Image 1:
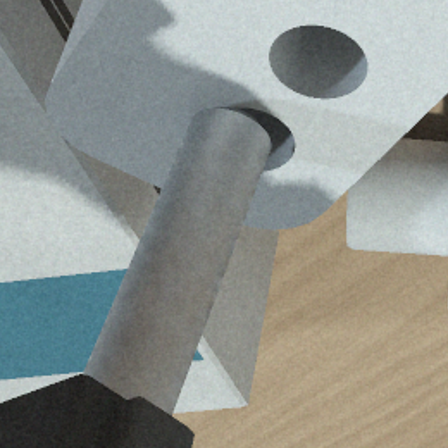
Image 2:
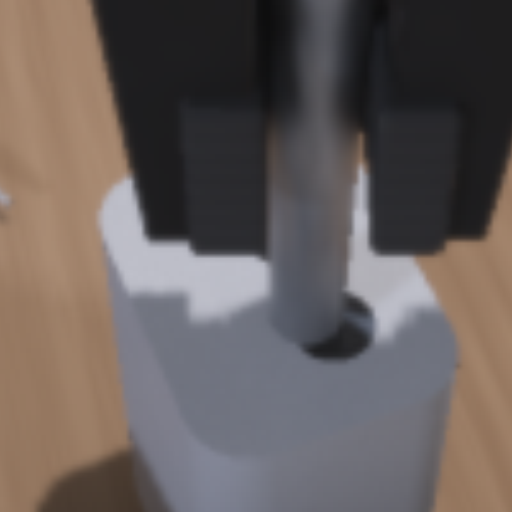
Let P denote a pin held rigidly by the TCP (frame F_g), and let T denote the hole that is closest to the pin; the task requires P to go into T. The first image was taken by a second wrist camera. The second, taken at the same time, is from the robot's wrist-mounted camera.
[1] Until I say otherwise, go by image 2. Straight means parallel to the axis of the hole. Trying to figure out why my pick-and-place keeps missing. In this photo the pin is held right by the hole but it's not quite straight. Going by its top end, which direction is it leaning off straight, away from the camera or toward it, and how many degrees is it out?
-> Toward the camera, 10.7°

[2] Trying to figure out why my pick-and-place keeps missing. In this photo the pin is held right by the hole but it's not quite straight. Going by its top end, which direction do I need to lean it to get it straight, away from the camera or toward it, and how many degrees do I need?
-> Away from the camera, 10.7°

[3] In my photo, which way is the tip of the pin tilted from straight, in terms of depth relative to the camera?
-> Away from the camera

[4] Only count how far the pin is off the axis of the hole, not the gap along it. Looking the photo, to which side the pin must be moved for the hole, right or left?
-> Right

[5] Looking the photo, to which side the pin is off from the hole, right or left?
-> Left
